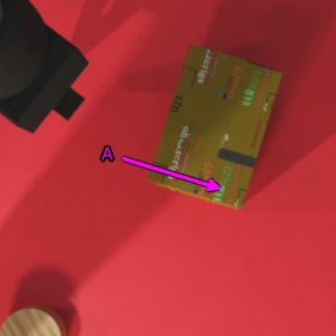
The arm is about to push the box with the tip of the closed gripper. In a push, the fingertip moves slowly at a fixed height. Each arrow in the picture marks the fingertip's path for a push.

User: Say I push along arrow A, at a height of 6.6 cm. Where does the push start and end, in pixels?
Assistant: From (123, 158) to (217, 187)

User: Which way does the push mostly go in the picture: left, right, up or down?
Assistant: right

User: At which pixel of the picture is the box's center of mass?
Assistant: (214, 133)

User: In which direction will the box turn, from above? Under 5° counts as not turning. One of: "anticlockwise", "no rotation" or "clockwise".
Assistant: anticlockwise
